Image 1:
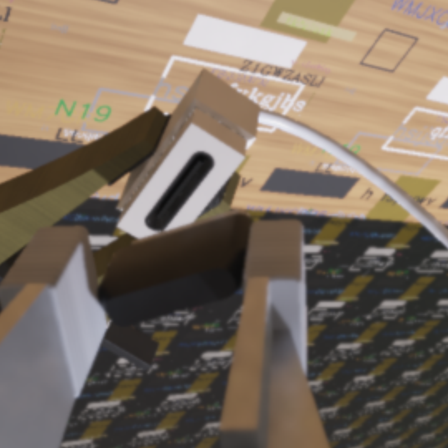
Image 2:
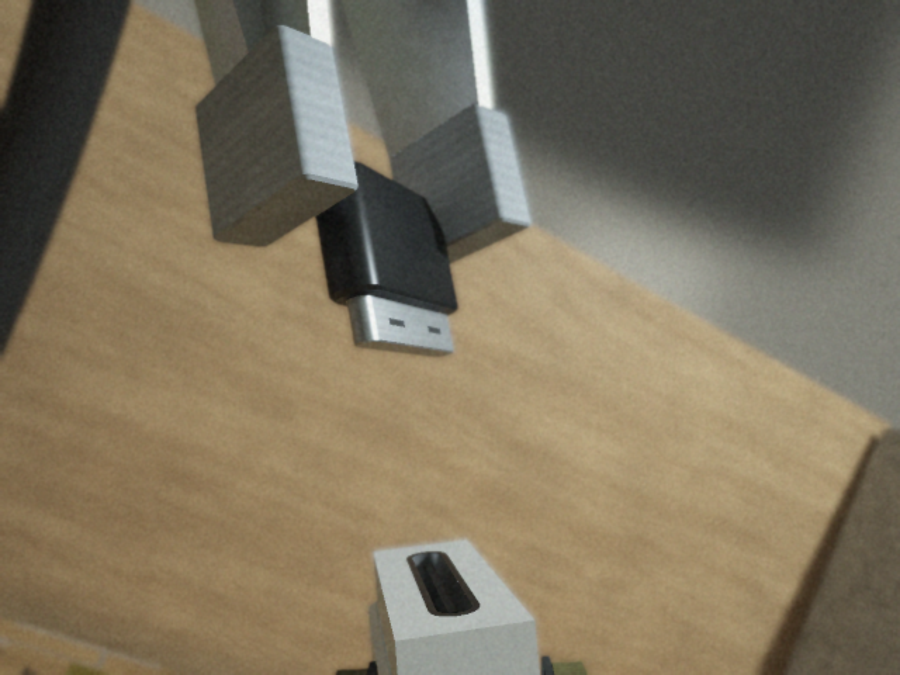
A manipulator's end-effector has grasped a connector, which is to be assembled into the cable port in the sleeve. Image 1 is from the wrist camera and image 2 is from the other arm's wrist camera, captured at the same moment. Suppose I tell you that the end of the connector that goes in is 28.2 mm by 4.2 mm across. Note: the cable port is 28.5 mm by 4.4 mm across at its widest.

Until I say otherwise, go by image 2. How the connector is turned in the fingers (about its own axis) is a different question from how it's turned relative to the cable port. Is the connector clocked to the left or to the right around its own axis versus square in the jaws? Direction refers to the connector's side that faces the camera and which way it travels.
Right
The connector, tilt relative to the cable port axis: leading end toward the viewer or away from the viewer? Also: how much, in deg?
Toward, 9 degrees
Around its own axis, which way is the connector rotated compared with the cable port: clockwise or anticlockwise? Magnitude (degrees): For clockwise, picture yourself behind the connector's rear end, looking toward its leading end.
Clockwise, 35 degrees
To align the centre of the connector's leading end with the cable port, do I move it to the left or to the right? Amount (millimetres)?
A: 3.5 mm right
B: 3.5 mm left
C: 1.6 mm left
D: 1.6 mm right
D
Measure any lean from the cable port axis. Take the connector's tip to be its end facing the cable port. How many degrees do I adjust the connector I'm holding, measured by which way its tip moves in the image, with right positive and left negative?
-6°
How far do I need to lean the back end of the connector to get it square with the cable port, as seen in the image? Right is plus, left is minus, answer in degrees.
6°
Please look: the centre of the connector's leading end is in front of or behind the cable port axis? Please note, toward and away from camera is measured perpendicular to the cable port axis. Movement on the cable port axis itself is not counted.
Behind
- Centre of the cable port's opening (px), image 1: [178, 193]
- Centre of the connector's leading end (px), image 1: [189, 231]
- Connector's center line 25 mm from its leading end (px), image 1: [172, 289]
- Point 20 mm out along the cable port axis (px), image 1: [165, 239]
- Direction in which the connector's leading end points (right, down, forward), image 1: [-0.01, -0.50, 0.86]
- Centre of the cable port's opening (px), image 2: [438, 579]
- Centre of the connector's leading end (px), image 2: [409, 350]
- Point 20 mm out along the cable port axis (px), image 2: [427, 433]
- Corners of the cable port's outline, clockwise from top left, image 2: [411, 555], [439, 552], [475, 609], [438, 615]
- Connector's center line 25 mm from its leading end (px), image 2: [381, 205]
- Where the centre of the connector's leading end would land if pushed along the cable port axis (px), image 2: [425, 553]
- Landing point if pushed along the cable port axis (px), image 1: [207, 155]
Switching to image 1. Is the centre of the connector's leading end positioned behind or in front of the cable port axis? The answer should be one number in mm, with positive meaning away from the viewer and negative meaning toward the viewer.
-13.7
